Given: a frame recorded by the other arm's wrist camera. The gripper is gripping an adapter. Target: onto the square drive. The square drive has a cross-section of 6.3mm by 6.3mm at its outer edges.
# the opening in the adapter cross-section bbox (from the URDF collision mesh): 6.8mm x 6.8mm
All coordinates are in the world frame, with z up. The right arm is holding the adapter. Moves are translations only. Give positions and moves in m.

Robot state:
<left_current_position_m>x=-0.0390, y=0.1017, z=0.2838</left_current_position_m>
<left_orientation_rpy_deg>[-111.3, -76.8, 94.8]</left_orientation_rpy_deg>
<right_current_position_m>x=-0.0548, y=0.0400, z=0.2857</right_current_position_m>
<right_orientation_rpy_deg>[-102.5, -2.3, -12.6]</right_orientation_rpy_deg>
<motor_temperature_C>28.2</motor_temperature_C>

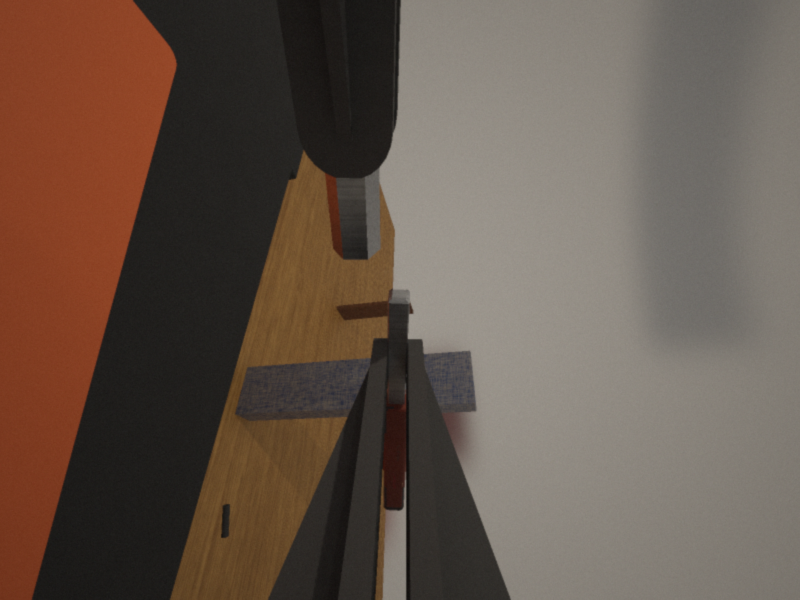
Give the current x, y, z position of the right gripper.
x=-0.0548, y=0.0400, z=0.2857
